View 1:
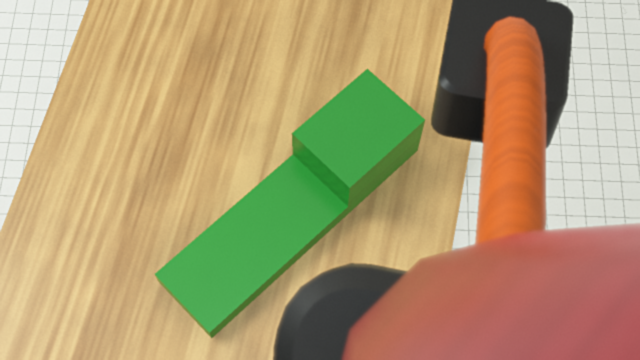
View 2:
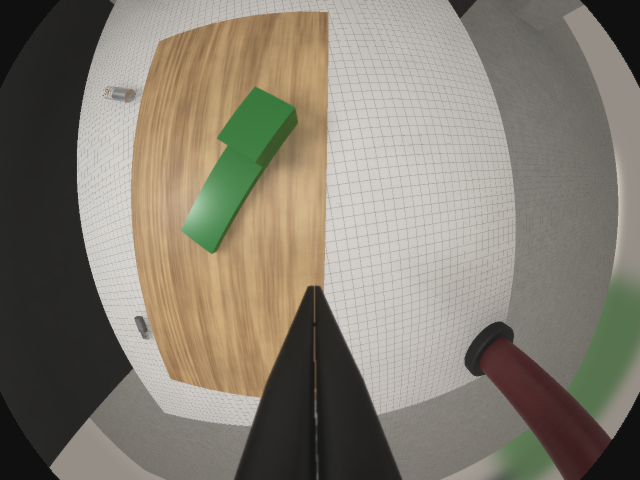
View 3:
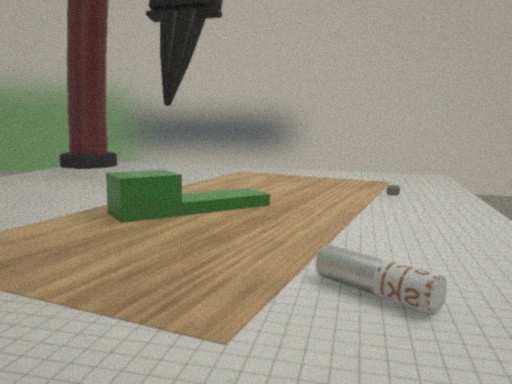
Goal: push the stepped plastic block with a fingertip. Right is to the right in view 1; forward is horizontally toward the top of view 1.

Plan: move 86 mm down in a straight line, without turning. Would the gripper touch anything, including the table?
No.
